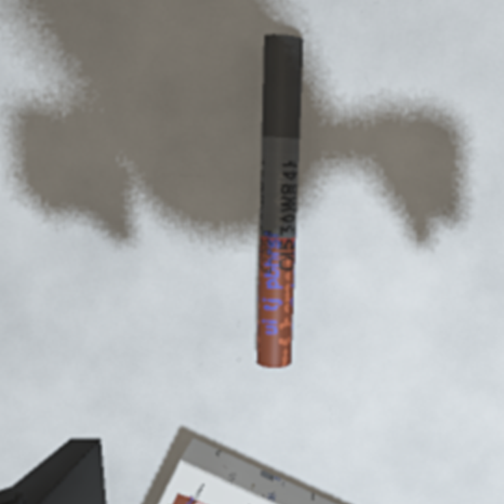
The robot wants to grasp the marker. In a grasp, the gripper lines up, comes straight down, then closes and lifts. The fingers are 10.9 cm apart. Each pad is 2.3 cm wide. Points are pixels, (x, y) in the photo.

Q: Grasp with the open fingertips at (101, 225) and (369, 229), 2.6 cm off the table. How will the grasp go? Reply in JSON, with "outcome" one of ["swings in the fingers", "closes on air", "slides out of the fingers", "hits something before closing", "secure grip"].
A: {"outcome": "closes on air"}
